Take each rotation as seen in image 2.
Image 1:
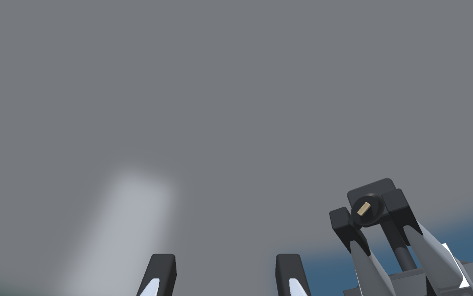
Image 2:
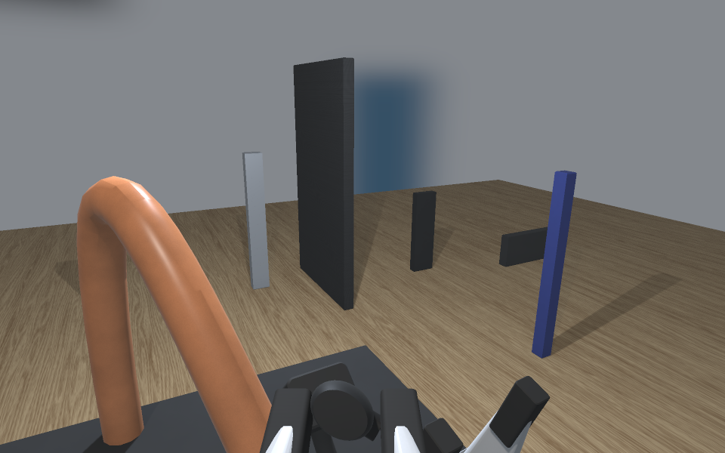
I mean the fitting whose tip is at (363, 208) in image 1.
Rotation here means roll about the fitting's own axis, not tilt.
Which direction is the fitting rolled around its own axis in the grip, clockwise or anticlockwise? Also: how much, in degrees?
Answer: clockwise, 30 degrees

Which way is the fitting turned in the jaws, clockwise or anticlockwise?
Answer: clockwise
